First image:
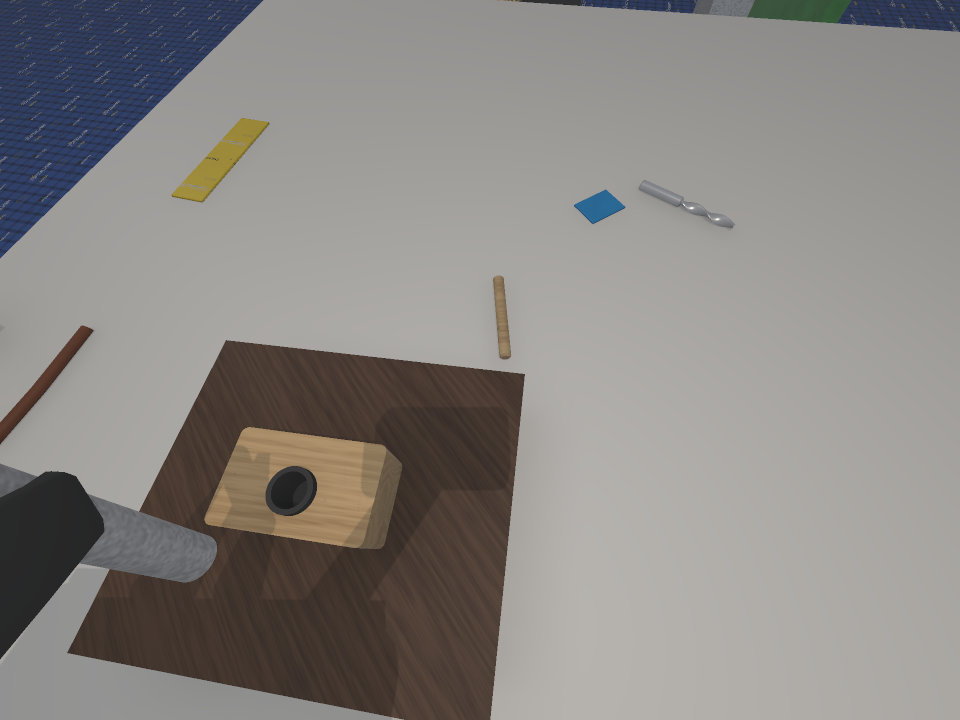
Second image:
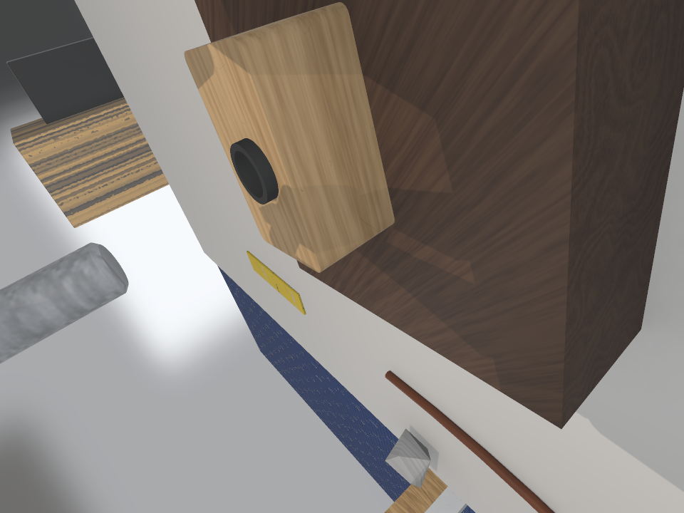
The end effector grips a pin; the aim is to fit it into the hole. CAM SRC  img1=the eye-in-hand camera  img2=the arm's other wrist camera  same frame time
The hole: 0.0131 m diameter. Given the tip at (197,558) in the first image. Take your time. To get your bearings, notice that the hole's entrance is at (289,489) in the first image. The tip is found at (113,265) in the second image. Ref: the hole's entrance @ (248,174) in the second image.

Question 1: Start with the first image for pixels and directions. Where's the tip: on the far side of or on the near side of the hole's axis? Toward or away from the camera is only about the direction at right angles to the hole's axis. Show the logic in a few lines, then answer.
The first image: tip at (197,558), hole at (289,489)
The second image: tip at (113,265), hole at (248,174)
Let g be the gap along the axis, d the offset away from the first image's camera, and s the offset downward in the first image
s ≈ 21.5 mm
In the first image it looks 12.3 mm out along the axis: 0.48 g + 0.87 d - 0.12 s = 12.3
In the second image it looks 28.2 mm out along the axis: 0.95 g + 0.1 d - 0.3 s = 28.2
Solving: g = 36.8 mm, d = -3.2 mm
Final answer: near side

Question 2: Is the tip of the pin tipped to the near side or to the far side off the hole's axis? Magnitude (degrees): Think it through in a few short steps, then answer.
Tip at (197,558)
20 mm back along its center line: (131,541)
If it were straight, that would be at (128,559)
The difference has a component of 7.0 px to the far side
At about 4.55 px/mm, that's 7.0 / 4.55 = 1.5 mm
Its rear end leans asin(1.5 / 20) = 4° that way, so its tip points to the near side
Final answer: 4 deg to the near side

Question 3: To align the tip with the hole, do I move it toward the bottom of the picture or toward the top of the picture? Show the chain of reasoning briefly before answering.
Tip at (197,558), hole at (289,489)
Gap along the axis ≈ 36.9 mm
Pushed straight in, it lands at (274,558)
Its miss has a component of 70.7 px toward the bottom of the picture
Scale that way ≈ 3.28 px/mm
Offset = 70.7 / 3.28 = 21.6 mm
Final answer: up

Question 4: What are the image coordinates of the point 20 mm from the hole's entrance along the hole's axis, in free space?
(258,479)

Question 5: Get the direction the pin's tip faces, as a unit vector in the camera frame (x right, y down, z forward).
[0.08, 0.59, 0.80]

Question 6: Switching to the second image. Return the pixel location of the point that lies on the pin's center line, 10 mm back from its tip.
(57,295)

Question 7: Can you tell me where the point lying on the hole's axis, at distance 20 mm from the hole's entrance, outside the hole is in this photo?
(176,210)

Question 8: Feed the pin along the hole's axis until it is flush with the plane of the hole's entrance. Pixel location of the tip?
(285,176)

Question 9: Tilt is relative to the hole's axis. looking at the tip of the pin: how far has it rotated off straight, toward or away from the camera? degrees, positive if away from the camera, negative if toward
-10°
